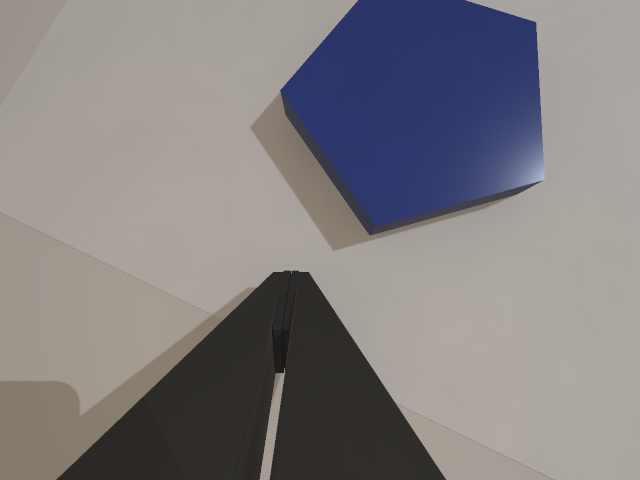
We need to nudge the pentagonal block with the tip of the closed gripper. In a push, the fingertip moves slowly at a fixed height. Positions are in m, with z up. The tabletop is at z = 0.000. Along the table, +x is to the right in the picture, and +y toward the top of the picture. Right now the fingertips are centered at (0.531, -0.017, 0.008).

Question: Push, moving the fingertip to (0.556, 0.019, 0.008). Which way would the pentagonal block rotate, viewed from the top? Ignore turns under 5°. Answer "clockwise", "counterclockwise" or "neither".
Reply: neither

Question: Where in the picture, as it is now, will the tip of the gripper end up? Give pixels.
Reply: (373, 172)

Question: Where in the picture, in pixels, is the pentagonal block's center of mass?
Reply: (416, 107)

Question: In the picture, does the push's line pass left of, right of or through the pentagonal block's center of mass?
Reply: Through it
